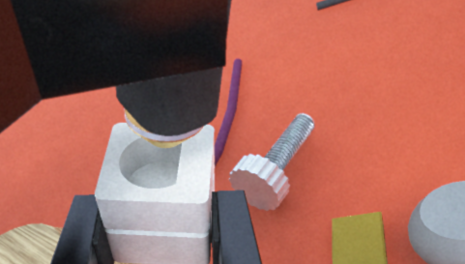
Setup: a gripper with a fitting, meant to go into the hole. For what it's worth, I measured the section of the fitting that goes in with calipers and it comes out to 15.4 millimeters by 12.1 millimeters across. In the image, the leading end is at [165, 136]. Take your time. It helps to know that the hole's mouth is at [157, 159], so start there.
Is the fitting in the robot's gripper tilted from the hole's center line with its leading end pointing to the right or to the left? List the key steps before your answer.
Leading end at [165, 136]
10 mm back along its center line: [166, 94]
If it were straight, that would be at [160, 95]
The difference has a component of 5.9 px to the right
At about 5.49 px/mm, that's 5.9 / 5.49 = 1.1 mm
Its back end leans asin(1.1 / 10) = 6° that way, so its leading end points to the left
=> left
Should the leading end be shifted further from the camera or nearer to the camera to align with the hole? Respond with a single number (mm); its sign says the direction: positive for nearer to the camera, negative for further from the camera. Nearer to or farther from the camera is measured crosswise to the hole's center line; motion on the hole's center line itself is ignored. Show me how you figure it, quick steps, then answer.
Leading end at [165, 136], hole at [157, 159]
Gap along the axis ≈ 6.7 mm
Pushed straight in, it lands at [167, 160]
Its miss has a component of 1.5 px nearer to the camera
Scale that way ≈ 3.42 px/mm
Offset = 1.5 / 3.42 = 0.4 mm
=> -0.4
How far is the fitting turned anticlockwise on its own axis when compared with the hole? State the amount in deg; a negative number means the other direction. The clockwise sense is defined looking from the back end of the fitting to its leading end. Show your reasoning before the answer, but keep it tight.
Across its leading end, its midline runs from [153, 140] to [176, 131]
Matched to the hole, that would run from [151, 134] to [178, 137]
So it's rolled about 39° anticlockwise
=> 39
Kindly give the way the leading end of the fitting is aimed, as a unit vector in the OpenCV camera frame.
[-0.04, 0.66, 0.75]
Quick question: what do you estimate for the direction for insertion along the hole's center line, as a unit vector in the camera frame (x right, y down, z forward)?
[0.07, 0.64, 0.76]
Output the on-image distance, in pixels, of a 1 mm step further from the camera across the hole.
3.4
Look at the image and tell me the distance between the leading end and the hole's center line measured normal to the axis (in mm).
2.3 mm
